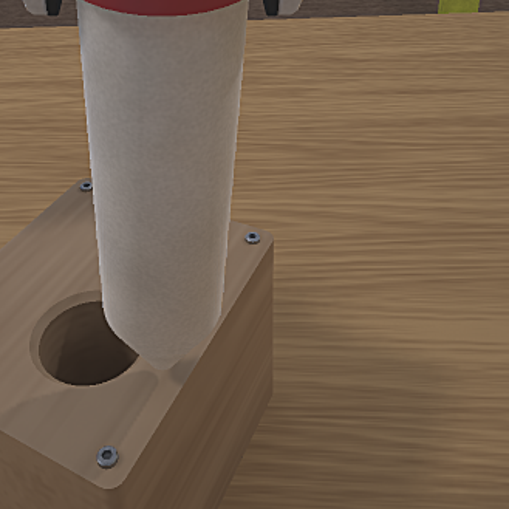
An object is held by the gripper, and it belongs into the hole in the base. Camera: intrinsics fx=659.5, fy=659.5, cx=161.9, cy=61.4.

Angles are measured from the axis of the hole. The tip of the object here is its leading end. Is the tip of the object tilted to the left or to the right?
The tip is tilted to the left.

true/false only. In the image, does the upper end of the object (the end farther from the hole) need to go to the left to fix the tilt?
true

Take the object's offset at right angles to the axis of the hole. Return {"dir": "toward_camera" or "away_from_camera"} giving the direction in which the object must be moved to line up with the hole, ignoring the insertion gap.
{"dir": "away_from_camera"}

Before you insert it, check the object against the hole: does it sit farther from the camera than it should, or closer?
Closer

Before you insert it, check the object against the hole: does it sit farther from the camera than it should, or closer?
Closer

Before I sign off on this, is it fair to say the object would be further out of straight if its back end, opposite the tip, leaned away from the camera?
No

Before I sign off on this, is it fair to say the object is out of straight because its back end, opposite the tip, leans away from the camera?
No

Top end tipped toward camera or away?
toward

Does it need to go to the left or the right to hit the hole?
left

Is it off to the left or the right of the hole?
right

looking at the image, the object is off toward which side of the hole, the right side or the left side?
the right side
